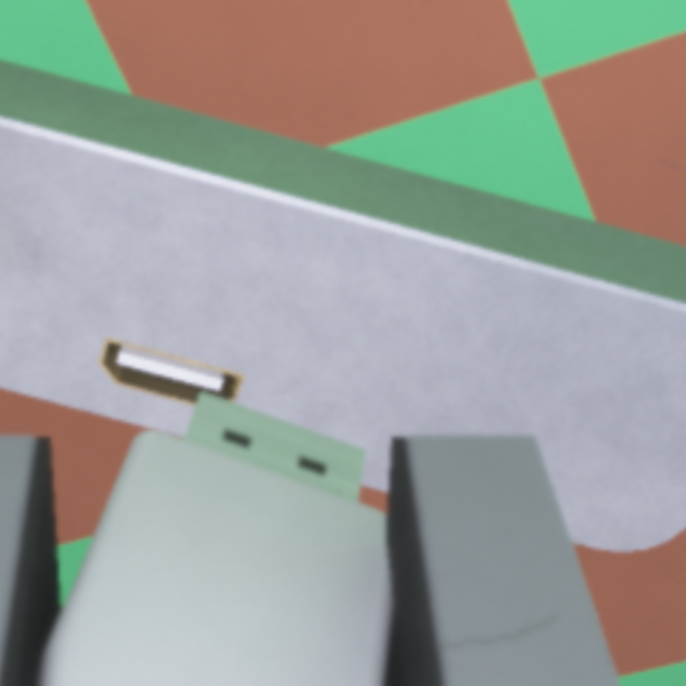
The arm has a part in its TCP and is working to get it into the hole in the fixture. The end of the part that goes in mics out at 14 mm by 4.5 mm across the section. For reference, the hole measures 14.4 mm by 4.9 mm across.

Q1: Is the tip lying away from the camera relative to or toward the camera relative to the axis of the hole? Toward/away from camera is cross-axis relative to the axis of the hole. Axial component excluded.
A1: Toward
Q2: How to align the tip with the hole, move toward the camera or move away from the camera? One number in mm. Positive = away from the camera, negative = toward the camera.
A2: 20
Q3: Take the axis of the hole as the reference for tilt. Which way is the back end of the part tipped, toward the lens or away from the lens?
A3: Toward the lens
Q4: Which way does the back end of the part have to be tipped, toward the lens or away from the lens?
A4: Away from the lens
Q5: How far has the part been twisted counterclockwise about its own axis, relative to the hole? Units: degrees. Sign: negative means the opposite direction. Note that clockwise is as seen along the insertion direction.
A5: 2
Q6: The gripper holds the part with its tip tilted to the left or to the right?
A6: The tip is tilted to the right.
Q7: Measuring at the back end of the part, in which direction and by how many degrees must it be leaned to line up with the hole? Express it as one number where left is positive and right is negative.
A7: -8°
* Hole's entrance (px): (169, 376)
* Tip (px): (276, 440)
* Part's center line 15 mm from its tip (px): (240, 575)
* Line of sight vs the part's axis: 38 degrees
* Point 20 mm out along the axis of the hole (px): (144, 527)
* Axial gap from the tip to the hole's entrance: 28 mm
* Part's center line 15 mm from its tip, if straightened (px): (267, 595)
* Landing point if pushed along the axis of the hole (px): (288, 233)
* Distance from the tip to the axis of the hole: 22 mm
